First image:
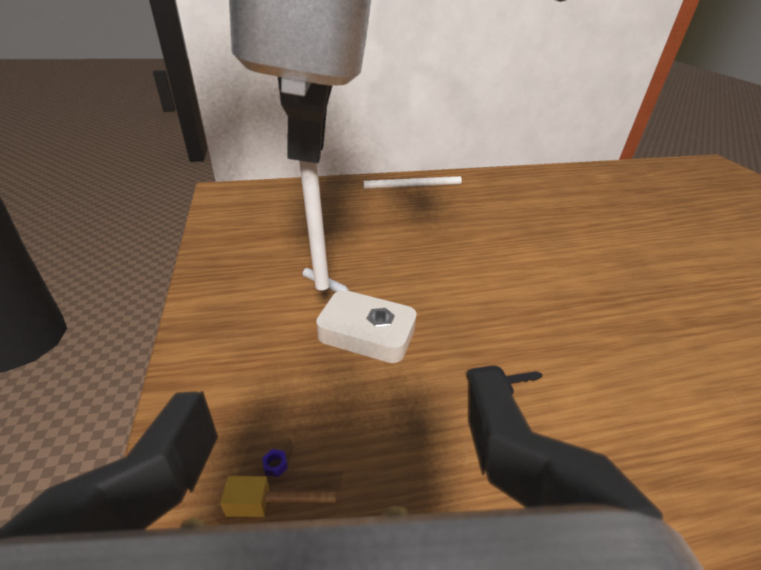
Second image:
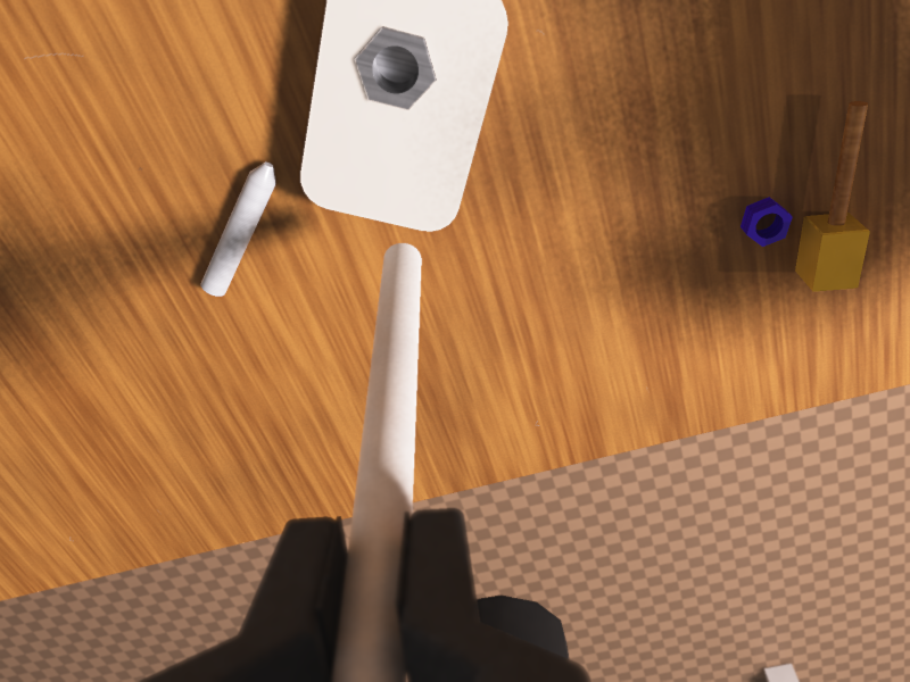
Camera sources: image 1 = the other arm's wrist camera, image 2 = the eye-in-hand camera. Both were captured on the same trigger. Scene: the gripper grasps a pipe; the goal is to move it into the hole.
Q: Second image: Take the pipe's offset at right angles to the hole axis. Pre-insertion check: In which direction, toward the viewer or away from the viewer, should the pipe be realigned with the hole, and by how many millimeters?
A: Toward the viewer, 43.0 mm
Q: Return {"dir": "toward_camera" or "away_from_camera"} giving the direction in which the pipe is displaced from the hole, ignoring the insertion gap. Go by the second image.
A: {"dir": "away_from_camera"}
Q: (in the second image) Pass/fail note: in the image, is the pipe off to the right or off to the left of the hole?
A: Off to the right
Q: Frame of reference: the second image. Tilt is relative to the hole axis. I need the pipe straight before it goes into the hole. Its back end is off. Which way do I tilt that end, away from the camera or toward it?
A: Toward the camera.
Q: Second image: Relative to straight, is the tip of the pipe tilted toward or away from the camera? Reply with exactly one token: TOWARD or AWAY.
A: TOWARD
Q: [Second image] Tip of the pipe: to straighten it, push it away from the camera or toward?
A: Away
